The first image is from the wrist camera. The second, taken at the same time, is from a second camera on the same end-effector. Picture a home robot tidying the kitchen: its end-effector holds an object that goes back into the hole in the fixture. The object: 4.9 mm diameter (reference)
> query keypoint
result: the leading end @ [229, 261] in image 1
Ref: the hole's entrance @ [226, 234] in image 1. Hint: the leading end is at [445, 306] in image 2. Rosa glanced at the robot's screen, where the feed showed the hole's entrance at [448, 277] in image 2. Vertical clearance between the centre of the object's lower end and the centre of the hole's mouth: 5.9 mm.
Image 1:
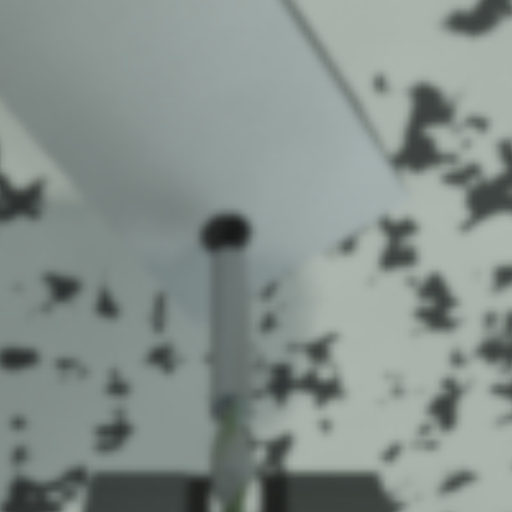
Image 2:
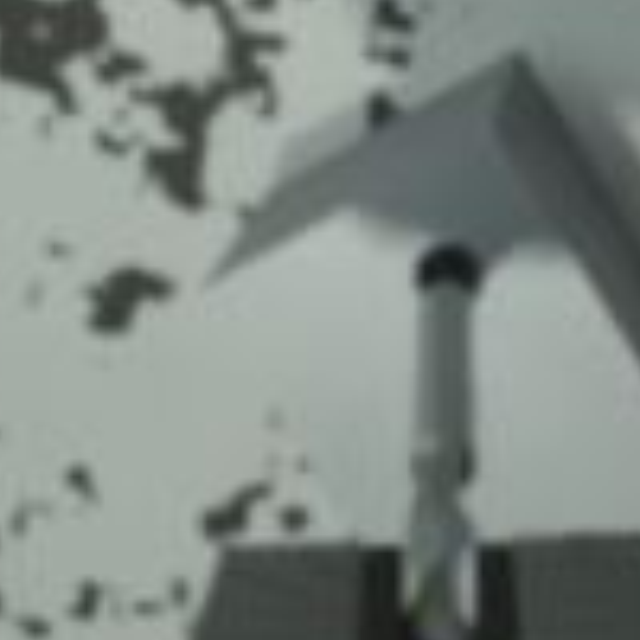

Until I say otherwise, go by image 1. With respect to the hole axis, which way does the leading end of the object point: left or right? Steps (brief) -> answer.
Leading end at [229, 261]
30 mm back along its center line: [232, 435]
If it were straight, that would be at [275, 428]
The difference has a component of 43.6 px left
At about 9.69 px/mm, that's 43.6 / 9.69 = 4.5 mm
Its rear end leans asin(4.5 / 30) = 9° that way, so its leading end points right
=> right
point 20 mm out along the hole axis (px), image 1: [254, 332]
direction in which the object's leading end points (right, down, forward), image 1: [0.00, -0.59, 0.80]
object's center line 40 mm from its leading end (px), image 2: [443, 583]
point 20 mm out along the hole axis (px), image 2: [410, 387]
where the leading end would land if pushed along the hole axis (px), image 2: [454, 277]
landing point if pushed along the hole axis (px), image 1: [221, 235]
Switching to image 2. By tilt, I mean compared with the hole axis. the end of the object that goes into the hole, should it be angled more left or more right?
right
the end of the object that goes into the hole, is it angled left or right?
left
